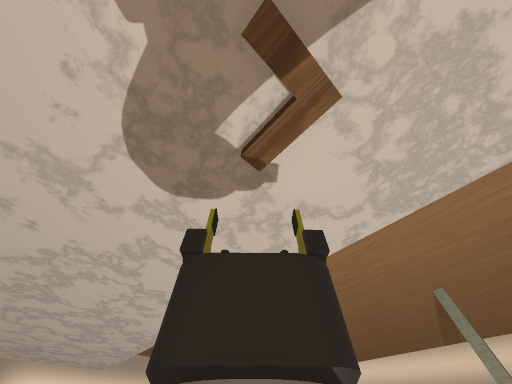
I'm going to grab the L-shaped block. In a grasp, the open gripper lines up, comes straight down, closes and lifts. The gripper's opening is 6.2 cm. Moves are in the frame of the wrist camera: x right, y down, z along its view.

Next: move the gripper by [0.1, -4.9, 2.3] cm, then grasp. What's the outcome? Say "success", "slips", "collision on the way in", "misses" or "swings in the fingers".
slips

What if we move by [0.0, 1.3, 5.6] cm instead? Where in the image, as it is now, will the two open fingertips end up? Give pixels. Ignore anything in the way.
[227, 220] and [282, 220]

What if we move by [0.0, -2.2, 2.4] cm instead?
[222, 187] and [287, 188]

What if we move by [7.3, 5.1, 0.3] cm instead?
[304, 274] and [377, 274]

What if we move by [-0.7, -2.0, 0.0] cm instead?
[208, 189] and [283, 190]
